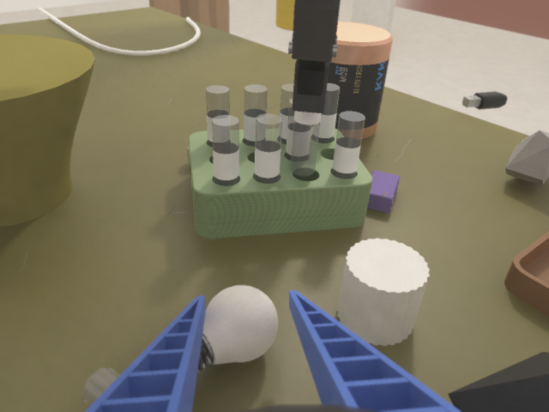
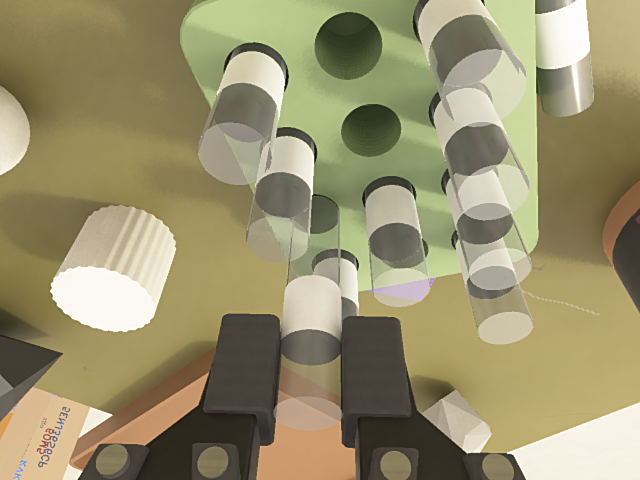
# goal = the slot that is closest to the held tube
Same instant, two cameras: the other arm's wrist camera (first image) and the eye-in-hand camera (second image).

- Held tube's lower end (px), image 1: [302, 170]
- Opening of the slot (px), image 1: [306, 174]
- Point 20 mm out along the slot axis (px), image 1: [309, 138]
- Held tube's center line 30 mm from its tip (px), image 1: [307, 115]
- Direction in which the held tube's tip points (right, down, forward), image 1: [-0.05, 0.83, 0.56]
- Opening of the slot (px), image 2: [314, 214]
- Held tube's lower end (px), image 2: [316, 212]
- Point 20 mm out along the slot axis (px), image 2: [311, 269]
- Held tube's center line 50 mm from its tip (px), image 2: [309, 385]
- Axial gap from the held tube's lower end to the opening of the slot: 1 mm
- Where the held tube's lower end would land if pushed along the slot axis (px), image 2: [316, 209]
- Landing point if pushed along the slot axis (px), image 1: [302, 173]
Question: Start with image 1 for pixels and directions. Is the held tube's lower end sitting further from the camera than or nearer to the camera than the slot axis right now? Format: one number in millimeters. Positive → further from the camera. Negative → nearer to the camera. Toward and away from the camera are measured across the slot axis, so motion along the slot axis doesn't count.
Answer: +1
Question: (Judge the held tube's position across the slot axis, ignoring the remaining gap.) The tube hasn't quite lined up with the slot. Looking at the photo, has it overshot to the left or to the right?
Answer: It has overshot to the left.
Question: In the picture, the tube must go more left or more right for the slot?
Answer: More right
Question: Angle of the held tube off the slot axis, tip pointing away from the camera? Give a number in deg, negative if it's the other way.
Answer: 0
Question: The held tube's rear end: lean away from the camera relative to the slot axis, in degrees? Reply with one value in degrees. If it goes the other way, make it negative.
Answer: 0
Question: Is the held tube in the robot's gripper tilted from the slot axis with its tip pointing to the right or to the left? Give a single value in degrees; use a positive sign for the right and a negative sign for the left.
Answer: 0
